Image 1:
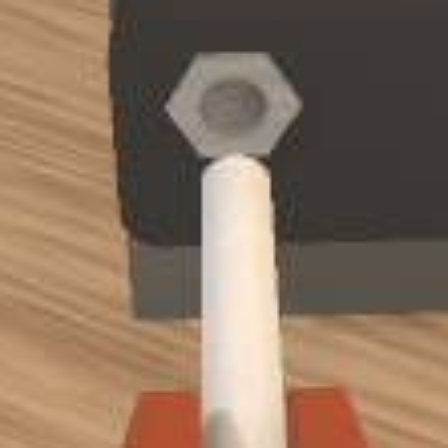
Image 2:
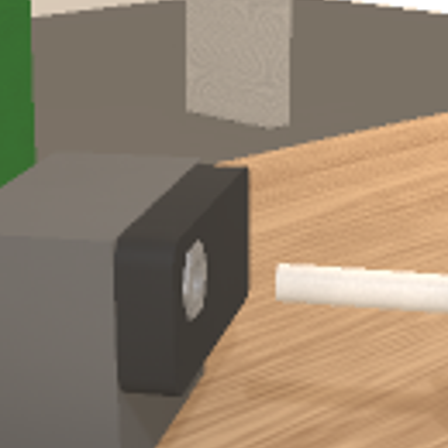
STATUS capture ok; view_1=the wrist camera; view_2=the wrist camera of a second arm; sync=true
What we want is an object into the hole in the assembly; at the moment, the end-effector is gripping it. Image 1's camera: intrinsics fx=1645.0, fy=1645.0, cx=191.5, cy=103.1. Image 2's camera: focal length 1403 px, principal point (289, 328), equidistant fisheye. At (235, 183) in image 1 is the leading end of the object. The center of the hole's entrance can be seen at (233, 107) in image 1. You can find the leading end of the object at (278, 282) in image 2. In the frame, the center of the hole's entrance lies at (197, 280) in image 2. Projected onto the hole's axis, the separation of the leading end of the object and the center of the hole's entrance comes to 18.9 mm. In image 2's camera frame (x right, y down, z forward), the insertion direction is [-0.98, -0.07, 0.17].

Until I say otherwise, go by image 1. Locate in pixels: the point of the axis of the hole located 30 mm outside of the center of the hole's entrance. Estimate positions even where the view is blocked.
(237, 244)
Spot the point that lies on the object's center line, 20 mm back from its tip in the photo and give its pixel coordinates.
(238, 285)
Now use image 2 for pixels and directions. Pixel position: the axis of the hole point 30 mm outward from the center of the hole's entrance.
(327, 289)
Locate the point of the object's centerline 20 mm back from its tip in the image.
(366, 288)
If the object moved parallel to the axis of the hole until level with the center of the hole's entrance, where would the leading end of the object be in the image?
(197, 276)
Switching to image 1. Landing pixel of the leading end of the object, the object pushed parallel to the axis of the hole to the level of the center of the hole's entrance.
(233, 102)
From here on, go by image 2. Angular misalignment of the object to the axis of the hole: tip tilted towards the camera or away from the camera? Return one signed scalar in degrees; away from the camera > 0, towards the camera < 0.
0
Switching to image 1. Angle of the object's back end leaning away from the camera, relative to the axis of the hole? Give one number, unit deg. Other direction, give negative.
0
